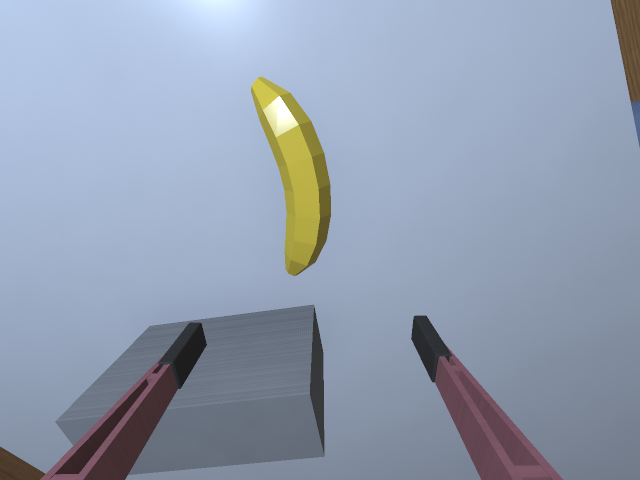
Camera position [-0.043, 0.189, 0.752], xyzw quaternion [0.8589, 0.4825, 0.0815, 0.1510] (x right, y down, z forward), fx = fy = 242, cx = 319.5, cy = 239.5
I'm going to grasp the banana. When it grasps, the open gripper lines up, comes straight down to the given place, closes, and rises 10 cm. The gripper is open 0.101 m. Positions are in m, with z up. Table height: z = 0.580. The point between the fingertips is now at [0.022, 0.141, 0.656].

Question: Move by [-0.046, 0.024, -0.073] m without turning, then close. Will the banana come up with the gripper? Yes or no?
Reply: Yes

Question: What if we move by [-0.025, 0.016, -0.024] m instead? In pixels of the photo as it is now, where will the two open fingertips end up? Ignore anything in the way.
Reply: [216, 258] and [404, 251]

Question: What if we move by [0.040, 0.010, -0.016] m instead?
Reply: [273, 354] and [445, 349]
